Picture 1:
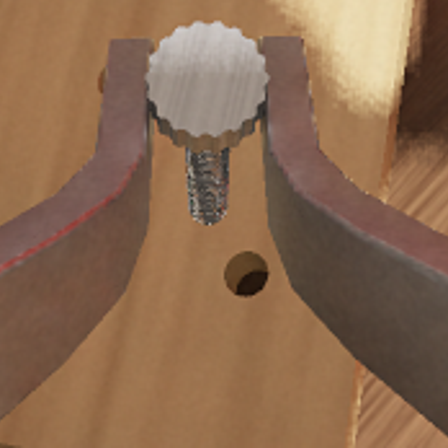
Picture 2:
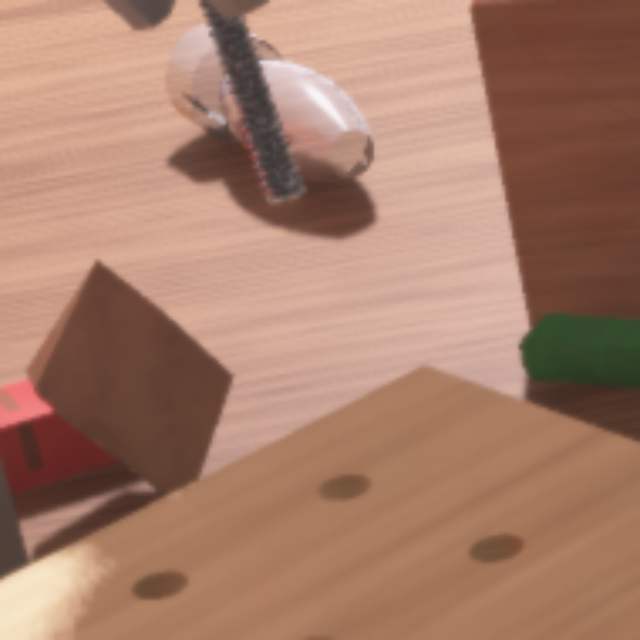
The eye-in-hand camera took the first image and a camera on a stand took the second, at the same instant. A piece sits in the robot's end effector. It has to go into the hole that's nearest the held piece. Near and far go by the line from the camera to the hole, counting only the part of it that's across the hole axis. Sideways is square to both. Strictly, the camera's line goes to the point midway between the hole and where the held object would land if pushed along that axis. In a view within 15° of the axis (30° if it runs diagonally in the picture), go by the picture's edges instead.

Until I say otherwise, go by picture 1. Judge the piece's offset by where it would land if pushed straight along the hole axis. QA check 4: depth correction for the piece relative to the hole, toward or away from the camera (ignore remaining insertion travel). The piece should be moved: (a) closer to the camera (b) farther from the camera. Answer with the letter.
b
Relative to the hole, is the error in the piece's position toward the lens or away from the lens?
Toward the lens
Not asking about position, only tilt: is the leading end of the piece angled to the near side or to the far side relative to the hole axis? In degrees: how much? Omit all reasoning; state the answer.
far side, 10 degrees
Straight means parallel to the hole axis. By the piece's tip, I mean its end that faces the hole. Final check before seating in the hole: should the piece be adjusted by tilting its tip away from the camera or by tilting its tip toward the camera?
It should be adjusted by tilting its tip 10° toward the camera.
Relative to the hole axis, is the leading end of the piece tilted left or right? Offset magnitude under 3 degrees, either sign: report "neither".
left
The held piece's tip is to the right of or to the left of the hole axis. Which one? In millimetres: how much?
right, 0.2 mm
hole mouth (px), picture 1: (246,273)
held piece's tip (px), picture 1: (208,206)
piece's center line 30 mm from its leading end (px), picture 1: (206,86)
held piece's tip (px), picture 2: (287,197)
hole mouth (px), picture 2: (344,487)
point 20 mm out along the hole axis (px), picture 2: (303,307)
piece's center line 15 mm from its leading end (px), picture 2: (235,47)
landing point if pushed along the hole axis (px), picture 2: (348,469)
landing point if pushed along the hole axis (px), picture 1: (264,300)
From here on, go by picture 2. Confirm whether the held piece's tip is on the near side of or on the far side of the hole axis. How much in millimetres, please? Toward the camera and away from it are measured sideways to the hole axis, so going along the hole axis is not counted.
far side, 3.8 mm
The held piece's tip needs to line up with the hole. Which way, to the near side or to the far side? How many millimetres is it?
near side, 3.8 mm
